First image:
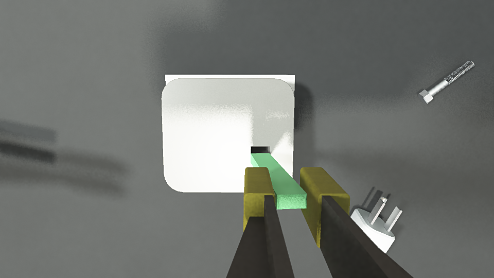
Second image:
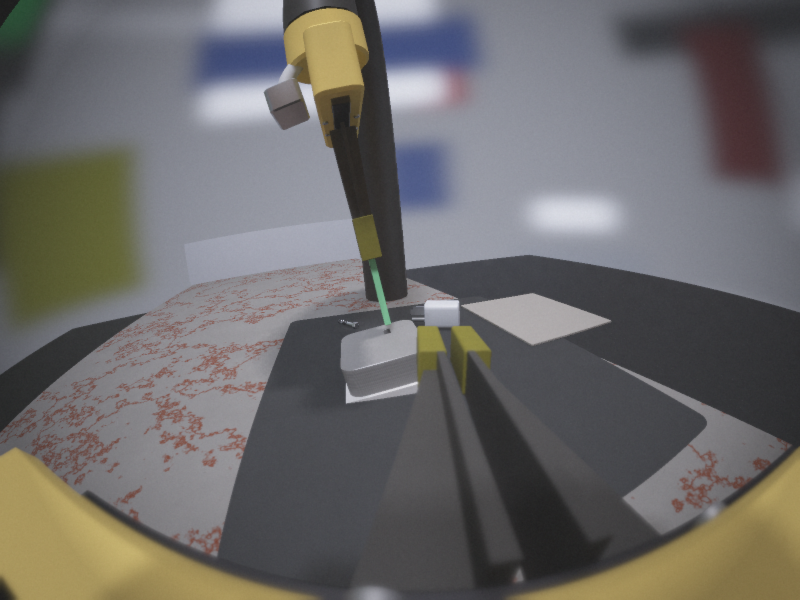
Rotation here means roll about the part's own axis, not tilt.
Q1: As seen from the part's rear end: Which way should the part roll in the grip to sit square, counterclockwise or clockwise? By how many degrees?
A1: 0°
